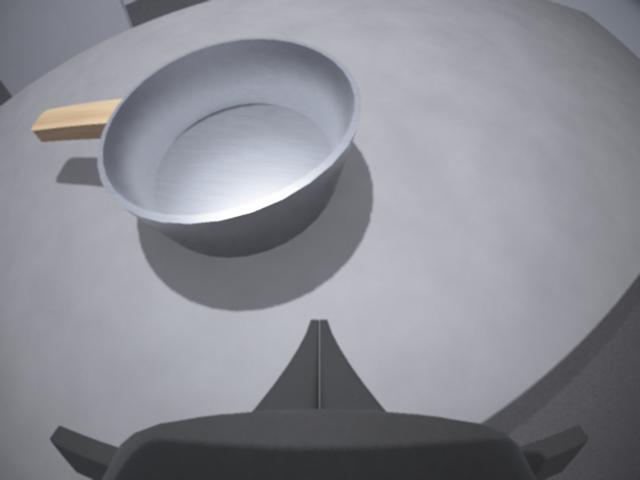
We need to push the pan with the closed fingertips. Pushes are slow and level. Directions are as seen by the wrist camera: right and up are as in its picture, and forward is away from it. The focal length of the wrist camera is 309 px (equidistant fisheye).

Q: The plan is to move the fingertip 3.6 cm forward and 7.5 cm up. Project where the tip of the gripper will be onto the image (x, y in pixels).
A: (319, 159)

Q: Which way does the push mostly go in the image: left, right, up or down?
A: up

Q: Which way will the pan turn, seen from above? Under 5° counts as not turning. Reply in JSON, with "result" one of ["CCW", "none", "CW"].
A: {"result": "CCW"}
